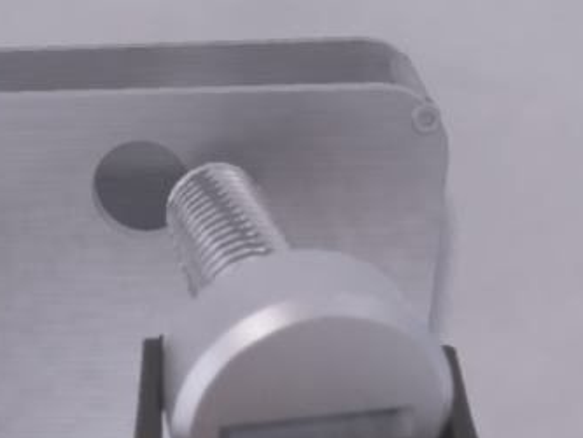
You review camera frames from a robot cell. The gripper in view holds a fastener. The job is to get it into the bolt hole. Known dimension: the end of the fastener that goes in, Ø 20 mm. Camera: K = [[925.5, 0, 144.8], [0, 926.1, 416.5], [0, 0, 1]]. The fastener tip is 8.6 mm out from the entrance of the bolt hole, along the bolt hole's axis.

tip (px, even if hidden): x=213, y=208
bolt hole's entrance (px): x=141, y=191
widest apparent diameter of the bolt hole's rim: 102 px
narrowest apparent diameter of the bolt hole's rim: 97 px
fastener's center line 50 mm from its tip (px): x=268, y=327
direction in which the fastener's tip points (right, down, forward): [-0.11, -0.56, 0.82]
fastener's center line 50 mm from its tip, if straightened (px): x=196, y=323
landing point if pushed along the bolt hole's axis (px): x=215, y=193
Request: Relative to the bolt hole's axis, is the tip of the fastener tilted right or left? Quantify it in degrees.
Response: left, 13 deg
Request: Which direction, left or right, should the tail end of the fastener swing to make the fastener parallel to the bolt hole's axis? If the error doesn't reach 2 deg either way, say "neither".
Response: left
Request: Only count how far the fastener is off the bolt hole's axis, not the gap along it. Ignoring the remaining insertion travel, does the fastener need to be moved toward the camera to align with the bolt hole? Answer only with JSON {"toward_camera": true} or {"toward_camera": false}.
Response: {"toward_camera": false}
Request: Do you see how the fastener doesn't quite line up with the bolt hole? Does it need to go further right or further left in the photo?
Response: It needs to go further left.
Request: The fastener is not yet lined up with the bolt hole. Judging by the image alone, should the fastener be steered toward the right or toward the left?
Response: Toward the left
